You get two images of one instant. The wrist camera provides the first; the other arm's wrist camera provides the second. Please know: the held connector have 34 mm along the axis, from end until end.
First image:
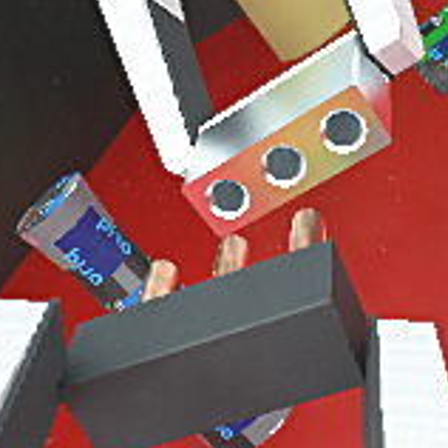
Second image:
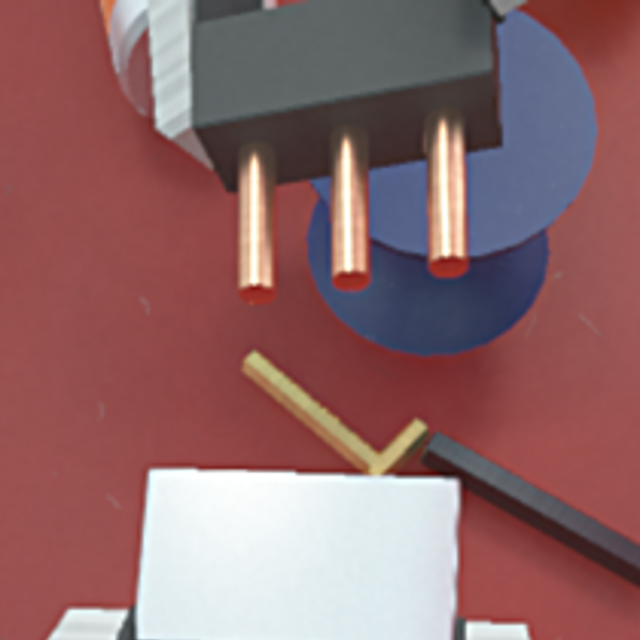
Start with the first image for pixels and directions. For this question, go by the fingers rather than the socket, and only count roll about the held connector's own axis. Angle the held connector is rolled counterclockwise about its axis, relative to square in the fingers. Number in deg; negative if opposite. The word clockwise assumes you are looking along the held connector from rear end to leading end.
24
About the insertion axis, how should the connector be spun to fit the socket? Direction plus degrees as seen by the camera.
CCW 12°
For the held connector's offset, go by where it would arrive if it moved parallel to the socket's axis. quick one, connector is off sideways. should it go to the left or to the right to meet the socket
to the right
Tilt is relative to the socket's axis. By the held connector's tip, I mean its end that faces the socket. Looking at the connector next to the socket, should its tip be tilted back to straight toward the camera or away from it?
Its tip should be tilted back toward the camera.
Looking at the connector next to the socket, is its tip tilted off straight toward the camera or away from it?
Its tip is tilted off away from the camera.
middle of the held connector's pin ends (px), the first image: (234, 249)
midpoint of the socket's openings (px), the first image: (283, 166)
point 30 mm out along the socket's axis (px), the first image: (267, 265)
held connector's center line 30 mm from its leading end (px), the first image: (211, 368)
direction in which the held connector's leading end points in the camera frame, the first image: [0.06, -0.61, 0.79]
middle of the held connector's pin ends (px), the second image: (350, 280)
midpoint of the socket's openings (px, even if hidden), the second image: (307, 496)
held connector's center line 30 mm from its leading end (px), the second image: (348, 62)
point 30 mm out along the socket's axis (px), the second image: (320, 274)
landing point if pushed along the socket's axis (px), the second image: (340, 485)
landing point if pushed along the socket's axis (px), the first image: (252, 162)
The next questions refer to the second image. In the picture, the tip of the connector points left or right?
right
